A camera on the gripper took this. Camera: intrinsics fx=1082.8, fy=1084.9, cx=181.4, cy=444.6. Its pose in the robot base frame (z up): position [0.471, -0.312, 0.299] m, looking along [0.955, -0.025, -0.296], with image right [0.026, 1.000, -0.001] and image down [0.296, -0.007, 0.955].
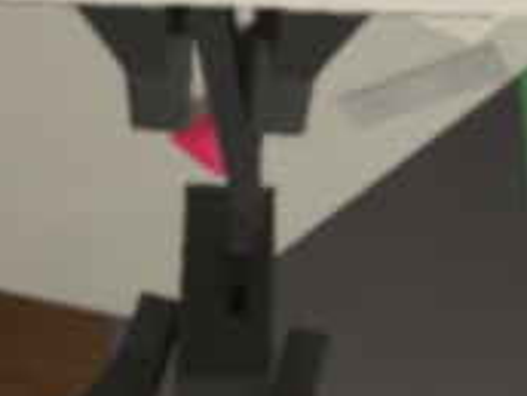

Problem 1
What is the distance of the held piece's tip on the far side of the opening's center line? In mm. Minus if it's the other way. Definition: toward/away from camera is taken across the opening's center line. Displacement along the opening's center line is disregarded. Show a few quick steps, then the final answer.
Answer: Leading end at (253, 216), opening at (237, 300)
Gap along the axis ≈ 16.8 mm
Pushed straight in, it lands at (247, 279)
Its miss has a component of 21.5 px away from the camera
Scale that way ≈ 5.92 px/mm
Offset = 21.5 / 5.92 = 3.6 mm
=> 3.6

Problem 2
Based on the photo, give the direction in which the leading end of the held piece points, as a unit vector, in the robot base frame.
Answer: [0.99, 0.14, 0.06]

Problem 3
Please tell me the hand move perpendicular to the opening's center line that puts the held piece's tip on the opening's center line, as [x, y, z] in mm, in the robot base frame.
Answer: [-0.3, -1.4, 3.5]

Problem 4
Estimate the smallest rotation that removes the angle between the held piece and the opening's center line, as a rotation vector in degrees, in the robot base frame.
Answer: [1, 0, -9]

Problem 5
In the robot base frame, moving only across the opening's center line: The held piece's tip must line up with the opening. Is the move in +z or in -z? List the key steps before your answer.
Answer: Move right ≈ -1.1 mm, along [0.01, 0.99, 0.10]
Move away from the camera ≈ -3.6 mm, along [0.07, 0.10, -0.99]
z: -1.1 × 0.1 + -3.6 × -0.99 = 3.5 mm
=> +z

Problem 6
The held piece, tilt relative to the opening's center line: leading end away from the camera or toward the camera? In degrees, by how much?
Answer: 1 deg away

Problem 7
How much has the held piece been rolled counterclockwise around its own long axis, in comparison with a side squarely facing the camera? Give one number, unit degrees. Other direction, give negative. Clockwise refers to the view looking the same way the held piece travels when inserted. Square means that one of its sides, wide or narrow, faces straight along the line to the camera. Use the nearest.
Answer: -9

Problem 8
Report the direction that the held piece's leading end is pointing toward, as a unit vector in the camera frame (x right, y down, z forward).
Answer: [0.17, 0.35, 0.92]

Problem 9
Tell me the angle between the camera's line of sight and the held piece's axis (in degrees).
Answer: 33

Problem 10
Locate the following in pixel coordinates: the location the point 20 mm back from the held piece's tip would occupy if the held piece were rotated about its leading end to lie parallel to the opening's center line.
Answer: (263, 121)

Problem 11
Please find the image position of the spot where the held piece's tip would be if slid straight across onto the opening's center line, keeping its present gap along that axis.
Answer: (243, 239)
